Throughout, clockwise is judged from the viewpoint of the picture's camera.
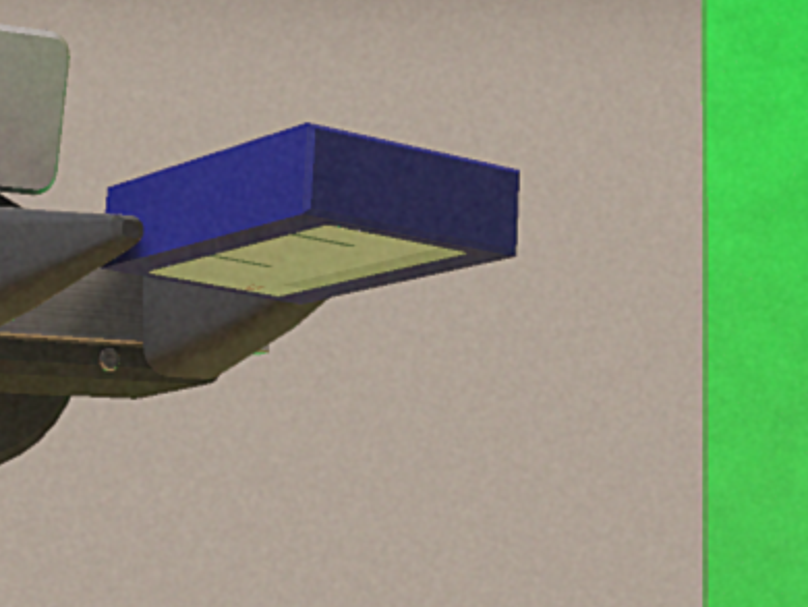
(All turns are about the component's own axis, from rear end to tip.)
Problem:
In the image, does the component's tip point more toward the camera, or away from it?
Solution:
toward
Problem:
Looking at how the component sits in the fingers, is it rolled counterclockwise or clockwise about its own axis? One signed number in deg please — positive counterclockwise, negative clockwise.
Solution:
-5
